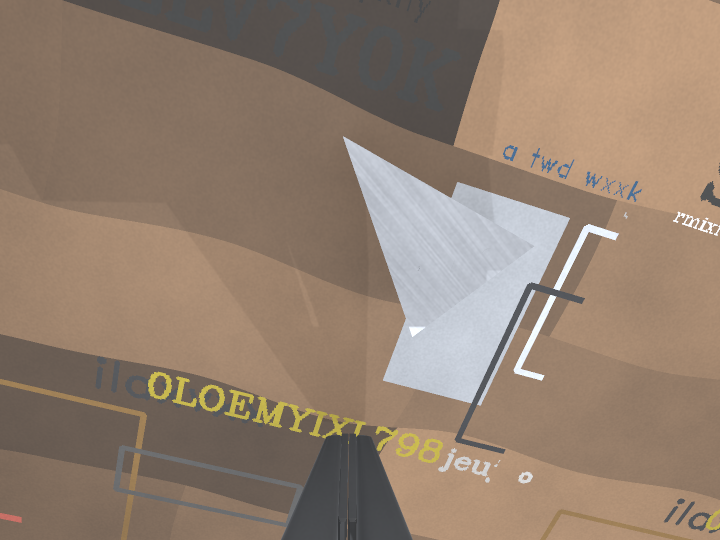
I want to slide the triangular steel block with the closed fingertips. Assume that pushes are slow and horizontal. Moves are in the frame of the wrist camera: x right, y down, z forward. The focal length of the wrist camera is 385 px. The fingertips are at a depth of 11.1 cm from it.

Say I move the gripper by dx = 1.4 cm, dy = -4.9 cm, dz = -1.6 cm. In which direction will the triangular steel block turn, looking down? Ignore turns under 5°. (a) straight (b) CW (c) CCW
c
